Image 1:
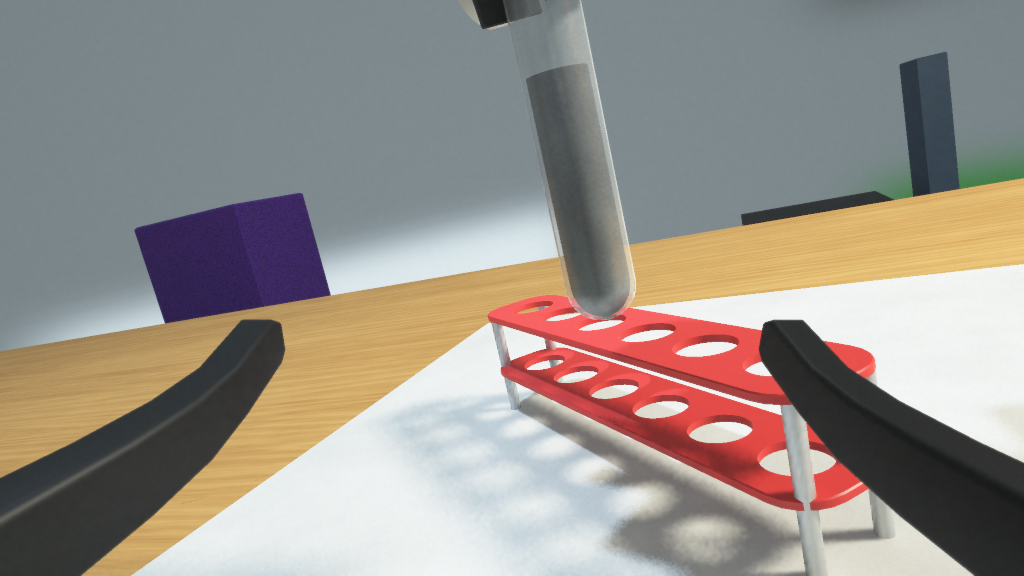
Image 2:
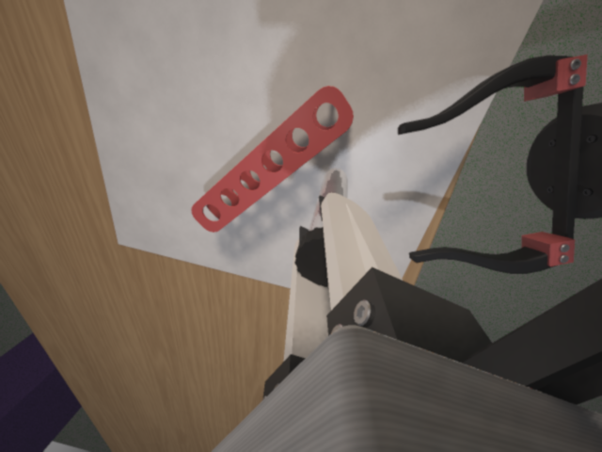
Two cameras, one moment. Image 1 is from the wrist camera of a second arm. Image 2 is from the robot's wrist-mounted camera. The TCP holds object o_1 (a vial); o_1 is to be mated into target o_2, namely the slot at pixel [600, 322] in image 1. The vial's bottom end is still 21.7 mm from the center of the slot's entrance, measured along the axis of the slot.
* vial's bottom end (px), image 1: (607, 317)
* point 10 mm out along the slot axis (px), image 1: (595, 296)
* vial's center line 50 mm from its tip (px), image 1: (566, 119)
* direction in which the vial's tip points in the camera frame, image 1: [0.22, 0.96, 0.17]
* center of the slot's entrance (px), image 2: (249, 180)
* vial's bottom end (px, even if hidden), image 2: (335, 177)
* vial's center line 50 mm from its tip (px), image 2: (332, 201)
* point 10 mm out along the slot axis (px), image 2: (245, 184)
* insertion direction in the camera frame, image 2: [0.16, -0.46, 0.88]
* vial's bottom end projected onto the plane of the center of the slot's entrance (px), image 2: (336, 169)
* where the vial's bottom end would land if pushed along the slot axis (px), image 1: (623, 397)
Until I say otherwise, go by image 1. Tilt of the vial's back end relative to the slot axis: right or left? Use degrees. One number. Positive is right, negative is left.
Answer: 0
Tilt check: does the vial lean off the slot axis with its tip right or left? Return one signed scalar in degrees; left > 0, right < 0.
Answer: 0
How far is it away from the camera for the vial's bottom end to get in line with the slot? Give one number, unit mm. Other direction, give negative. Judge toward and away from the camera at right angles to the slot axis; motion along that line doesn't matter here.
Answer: 78.9
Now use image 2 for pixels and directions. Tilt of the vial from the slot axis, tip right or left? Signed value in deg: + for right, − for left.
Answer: 0
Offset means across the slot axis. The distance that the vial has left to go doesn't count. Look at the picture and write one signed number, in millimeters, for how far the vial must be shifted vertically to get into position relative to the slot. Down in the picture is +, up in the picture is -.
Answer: +13.2 mm
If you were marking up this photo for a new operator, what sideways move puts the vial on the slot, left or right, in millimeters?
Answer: Left, 77.8 mm
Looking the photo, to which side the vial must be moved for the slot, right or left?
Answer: Left
